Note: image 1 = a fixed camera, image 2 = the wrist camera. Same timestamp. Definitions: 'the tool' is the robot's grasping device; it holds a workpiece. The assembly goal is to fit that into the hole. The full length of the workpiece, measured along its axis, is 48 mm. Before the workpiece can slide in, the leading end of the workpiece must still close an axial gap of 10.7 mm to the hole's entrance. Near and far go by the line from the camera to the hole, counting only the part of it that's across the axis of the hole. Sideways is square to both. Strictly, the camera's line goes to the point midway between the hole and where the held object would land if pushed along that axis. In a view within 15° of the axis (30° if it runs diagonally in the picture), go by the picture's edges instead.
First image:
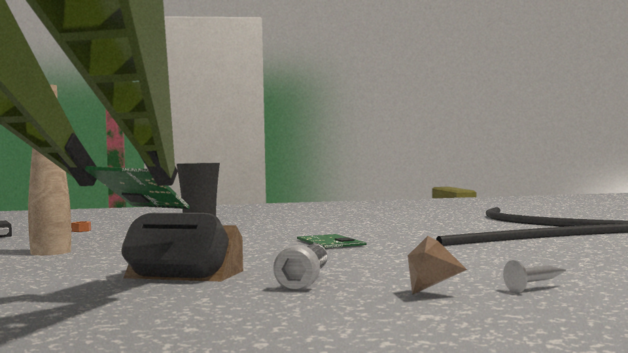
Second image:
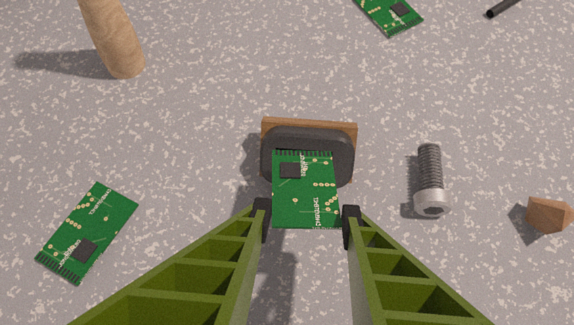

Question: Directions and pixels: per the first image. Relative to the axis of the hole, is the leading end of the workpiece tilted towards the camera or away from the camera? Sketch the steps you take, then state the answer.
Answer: Leading end at (161, 206)
30 mm back along its center line: (135, 184)
If it were straight, that would be at (134, 165)
The difference has a component of 14.3 px towards the camera
At about 1.63 px/mm, that's 14.3 / 1.63 = 8.8 mm
Its back end leans asin(8.8 / 30) = 17° that way, so its leading end points away from the camera
=> away

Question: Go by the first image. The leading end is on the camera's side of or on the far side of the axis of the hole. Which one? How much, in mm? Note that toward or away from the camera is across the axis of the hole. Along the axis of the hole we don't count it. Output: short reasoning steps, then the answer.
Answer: The first image: leading end at (161, 206), hole at (169, 226)
The second image: leading end at (301, 151), hole at (303, 152)
Let g be the gap along the axis, d the offset away from the first image's camera, and s the offset to the right in the first image
s ≈ 2.0 mm
In the first image it looks 9.8 mm out along the axis: 0.67 g + 0.74 d = 9.8
In the second image it looks -0.1 mm out along the axis: 0.34 g - 0.69 d - 0.64 s = -0.1
Solving: g = 10.7 mm, d = 3.6 mm
=> 3.6 mm to the far side
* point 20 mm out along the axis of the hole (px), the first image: (152, 201)
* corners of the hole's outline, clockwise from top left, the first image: (142, 224), (197, 224), (196, 228), (141, 228)
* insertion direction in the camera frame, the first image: [0.21, 0.61, 0.76]
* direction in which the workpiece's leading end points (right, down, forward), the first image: [0.16, 0.34, 0.93]
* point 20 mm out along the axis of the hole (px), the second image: (302, 167)
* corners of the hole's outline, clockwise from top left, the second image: (275, 148), (332, 152), (331, 156), (275, 152)
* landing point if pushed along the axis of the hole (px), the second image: (302, 144)
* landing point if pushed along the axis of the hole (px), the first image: (169, 219)
